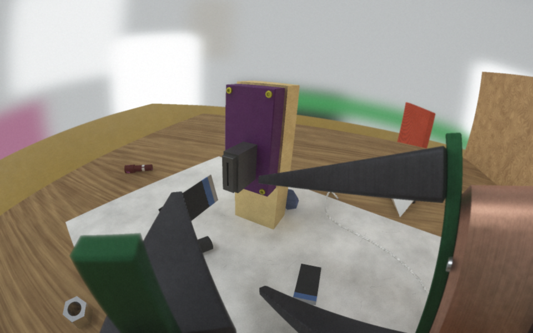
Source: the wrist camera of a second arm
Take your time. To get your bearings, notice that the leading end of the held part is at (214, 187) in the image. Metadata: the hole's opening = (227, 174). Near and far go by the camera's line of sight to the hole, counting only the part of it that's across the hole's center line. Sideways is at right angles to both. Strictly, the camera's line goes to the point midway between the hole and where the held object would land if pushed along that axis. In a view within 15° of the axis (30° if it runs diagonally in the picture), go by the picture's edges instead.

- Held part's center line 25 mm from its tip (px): (190, 204)
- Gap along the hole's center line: 2.7 cm
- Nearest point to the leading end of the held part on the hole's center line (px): (208, 187)

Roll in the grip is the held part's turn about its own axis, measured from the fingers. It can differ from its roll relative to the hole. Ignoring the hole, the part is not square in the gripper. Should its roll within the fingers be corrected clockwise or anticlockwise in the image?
Clockwise

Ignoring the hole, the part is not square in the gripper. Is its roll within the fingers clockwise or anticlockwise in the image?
Anticlockwise

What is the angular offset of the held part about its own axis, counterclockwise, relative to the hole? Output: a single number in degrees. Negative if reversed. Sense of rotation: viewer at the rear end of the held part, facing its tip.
10

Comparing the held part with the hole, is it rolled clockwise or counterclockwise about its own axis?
Counterclockwise

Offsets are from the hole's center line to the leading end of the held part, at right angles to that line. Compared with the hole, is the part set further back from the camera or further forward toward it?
Further forward

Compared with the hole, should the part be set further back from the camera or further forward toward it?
Further back
